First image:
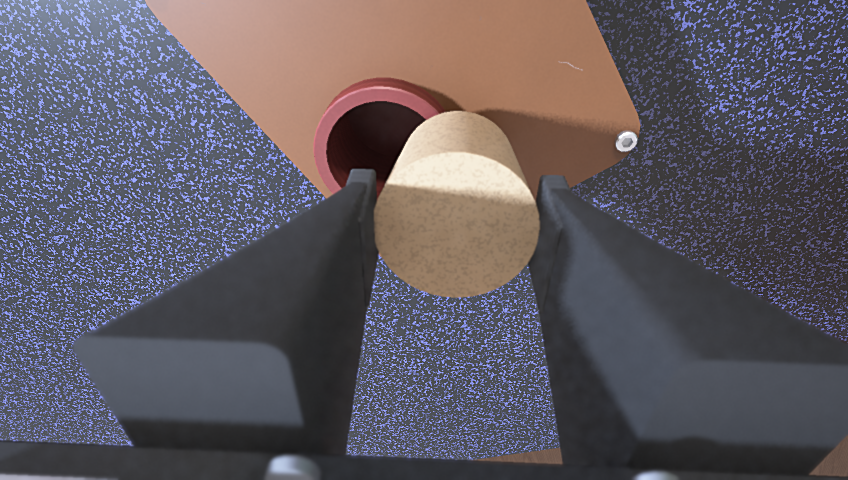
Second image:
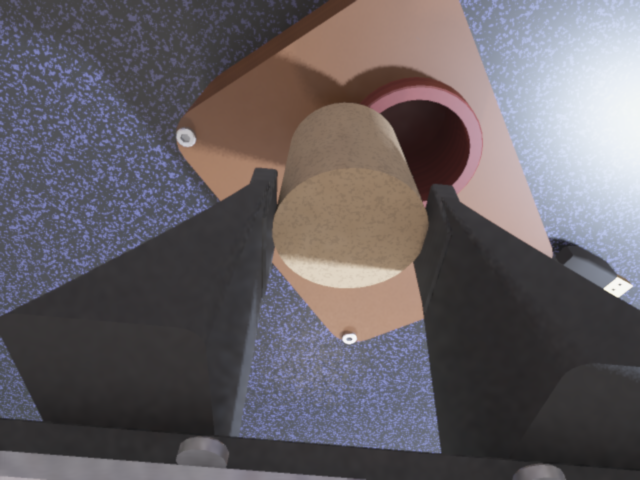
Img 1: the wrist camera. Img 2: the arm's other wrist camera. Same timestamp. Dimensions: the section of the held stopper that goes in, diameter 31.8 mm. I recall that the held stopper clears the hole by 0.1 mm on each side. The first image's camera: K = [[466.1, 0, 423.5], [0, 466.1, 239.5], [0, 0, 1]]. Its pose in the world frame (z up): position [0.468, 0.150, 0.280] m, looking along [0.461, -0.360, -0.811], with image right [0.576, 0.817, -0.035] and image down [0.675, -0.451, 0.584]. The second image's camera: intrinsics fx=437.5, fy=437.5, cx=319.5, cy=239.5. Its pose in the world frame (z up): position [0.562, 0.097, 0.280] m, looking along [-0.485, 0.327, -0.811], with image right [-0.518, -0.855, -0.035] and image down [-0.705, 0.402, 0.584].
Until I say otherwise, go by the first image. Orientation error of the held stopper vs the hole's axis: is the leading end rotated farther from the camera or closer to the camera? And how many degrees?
Farther, 5 deg

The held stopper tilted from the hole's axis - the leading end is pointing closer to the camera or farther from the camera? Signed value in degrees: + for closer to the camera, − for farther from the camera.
-5

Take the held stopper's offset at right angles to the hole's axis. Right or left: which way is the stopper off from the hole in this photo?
It's off to the right.

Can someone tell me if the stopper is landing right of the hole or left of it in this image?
It's landing right of it.
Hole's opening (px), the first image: (384, 158)
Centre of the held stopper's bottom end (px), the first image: (457, 167)
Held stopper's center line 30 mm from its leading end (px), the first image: (455, 220)
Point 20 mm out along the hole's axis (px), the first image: (375, 195)
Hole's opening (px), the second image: (412, 155)
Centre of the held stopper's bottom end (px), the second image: (343, 154)
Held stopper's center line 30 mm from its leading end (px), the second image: (348, 222)
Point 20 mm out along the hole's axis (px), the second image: (423, 190)
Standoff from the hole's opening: 3.8 mm
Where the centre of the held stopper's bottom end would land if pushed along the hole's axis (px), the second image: (343, 148)
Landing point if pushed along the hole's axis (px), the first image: (457, 160)
